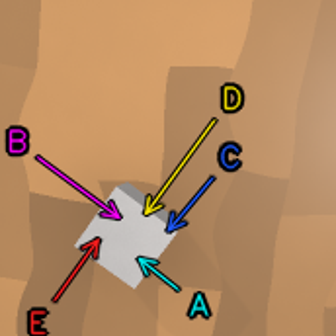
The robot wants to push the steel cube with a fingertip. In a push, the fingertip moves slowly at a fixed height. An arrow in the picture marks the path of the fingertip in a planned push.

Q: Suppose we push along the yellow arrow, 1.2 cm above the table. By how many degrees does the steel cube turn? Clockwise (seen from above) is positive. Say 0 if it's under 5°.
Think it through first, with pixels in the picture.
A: The push goes from (214, 120) to (146, 213).
In the picture, it goes mostly down.
The center of mass is at (130, 233).
The push's line passes through the center of mass.
Pushing down, through the center of mass, slides it with almost no turn.
Answer: 0
